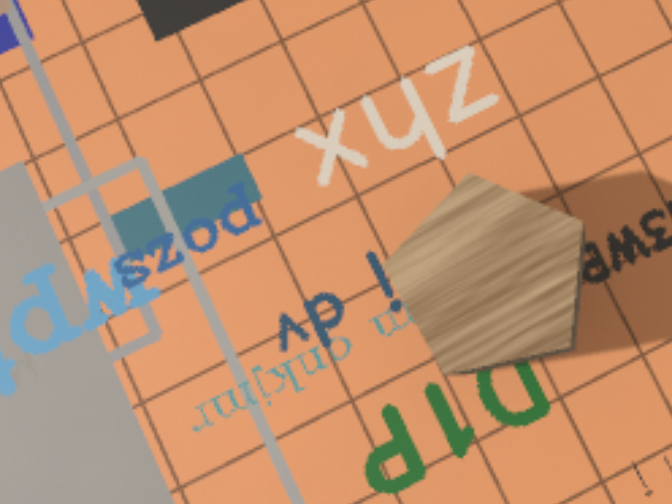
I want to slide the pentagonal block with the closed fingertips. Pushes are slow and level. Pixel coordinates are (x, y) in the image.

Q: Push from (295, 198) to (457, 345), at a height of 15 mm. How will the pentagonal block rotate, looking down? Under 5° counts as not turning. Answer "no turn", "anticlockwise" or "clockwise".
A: anticlockwise
